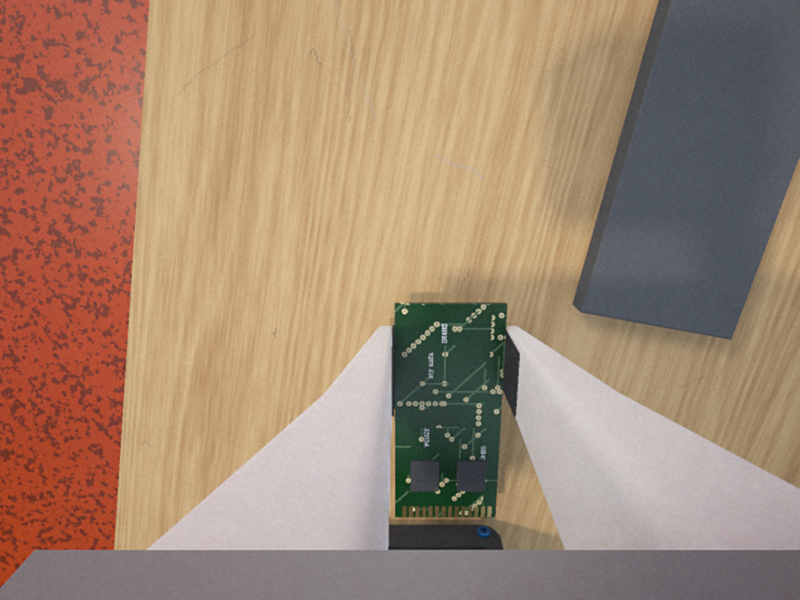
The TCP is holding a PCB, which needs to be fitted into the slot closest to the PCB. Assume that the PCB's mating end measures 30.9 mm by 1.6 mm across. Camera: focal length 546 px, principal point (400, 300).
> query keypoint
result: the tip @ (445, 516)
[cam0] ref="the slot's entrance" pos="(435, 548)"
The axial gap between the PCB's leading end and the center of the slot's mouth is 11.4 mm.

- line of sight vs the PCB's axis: 53°
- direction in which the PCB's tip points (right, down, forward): [0.00, 0.96, 0.27]
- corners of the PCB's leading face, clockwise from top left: (395, 514), (494, 514), (495, 517), (395, 517)

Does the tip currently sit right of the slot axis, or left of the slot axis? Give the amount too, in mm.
right, 2.7 mm

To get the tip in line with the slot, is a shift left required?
yes
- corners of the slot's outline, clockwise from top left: (385, 546), (485, 546), (486, 550), (385, 550)

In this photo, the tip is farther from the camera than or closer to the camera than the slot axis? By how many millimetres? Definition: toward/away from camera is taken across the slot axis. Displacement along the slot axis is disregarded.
farther, 0.9 mm

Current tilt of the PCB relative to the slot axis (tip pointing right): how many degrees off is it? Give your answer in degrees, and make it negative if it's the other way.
0
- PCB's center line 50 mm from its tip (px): (449, 365)
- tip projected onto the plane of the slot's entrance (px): (444, 547)
